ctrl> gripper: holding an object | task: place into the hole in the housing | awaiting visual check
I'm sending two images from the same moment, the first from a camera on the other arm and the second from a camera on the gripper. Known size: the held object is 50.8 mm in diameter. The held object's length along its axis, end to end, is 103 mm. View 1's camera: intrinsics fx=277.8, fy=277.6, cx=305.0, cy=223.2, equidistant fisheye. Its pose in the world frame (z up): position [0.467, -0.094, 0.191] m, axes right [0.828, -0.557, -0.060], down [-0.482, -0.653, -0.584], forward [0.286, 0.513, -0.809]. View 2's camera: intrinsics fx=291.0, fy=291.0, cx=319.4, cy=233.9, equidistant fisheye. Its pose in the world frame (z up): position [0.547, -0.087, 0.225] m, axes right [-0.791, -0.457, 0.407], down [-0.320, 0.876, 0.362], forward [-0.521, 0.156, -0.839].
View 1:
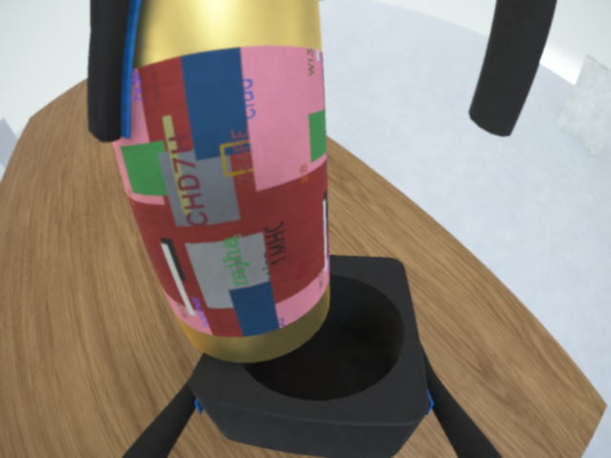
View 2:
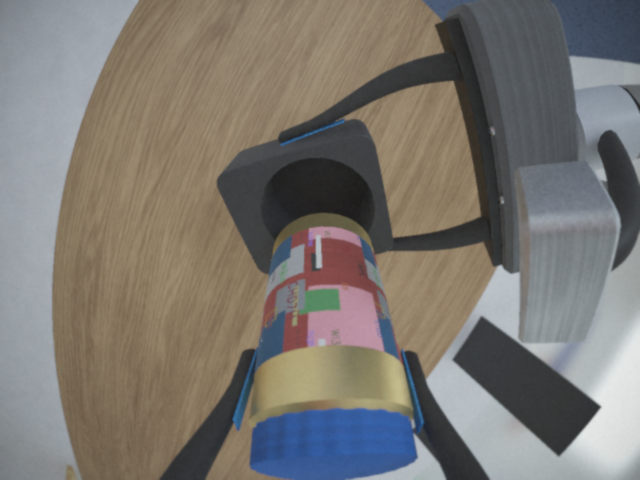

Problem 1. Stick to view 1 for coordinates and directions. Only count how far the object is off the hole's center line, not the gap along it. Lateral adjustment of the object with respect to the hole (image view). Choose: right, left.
Right
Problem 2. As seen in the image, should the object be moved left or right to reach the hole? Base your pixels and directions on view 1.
Right
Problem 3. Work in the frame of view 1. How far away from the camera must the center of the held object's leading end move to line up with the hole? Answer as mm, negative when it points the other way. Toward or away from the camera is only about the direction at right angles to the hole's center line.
-9.8
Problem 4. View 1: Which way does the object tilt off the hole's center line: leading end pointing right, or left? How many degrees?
Right, 1.7°
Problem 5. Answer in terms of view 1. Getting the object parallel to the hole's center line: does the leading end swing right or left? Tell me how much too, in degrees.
Left, 1.7°
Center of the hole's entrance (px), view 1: (318, 324)
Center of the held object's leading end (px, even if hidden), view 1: (254, 302)
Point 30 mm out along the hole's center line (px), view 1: (317, 244)
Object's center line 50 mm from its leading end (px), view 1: (223, 156)
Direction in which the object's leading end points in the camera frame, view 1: [0.06, 0.87, 0.49]
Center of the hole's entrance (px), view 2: (317, 212)
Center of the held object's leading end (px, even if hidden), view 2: (322, 254)
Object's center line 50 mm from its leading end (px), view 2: (327, 333)
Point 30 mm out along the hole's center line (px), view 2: (314, 250)
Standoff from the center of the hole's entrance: 3.7 mm
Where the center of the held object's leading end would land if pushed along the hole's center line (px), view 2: (323, 249)
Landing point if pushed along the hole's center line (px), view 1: (255, 310)
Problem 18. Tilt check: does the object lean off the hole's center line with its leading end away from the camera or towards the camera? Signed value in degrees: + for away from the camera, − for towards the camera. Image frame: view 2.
0.5
